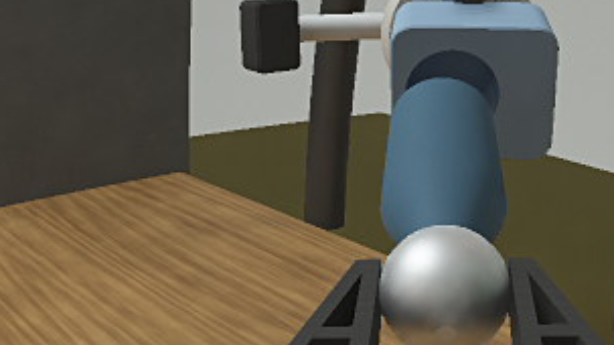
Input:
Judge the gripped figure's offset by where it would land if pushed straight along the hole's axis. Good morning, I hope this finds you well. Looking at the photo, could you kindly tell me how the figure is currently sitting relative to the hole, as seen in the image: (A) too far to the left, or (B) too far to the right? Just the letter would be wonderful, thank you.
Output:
A

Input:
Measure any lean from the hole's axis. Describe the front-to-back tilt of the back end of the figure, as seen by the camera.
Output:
Leaning away from the camera

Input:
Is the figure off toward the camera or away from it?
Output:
toward
